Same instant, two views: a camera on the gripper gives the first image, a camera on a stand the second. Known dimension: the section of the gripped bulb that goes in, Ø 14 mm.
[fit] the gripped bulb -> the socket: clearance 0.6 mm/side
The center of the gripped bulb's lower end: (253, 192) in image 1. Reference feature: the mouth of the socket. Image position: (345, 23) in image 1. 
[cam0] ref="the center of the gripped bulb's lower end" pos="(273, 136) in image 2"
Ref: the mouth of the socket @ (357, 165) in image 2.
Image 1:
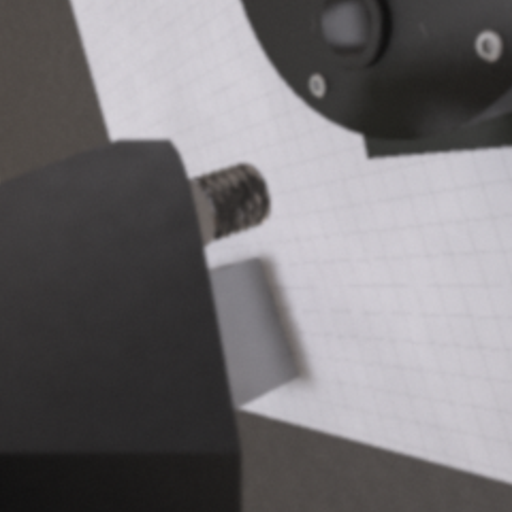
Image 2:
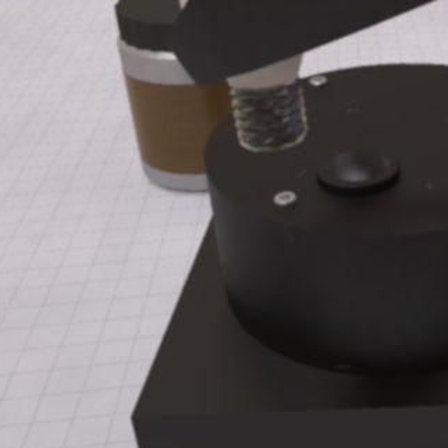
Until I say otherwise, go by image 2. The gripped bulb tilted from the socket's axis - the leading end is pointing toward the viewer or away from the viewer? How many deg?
0°

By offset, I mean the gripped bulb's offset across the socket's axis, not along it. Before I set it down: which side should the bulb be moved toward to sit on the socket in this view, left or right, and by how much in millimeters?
Right, 17.5 millimeters

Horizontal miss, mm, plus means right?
-17.5 mm

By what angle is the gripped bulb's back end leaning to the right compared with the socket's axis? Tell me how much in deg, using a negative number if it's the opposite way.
-2

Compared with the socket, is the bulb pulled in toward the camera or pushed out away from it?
Pulled in
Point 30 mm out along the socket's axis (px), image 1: (227, 43)
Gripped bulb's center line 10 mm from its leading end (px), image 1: (212, 206)
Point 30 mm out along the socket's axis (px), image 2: (348, 50)
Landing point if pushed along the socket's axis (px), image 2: (286, 235)
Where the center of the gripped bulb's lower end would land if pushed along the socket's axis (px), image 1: (338, 165)

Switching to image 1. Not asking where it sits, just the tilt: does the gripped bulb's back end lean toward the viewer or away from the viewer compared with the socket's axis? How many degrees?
2° away

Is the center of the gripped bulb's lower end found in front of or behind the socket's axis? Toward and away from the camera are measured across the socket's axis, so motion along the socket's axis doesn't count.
Behind

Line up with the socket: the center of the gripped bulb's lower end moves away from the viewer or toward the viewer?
Toward
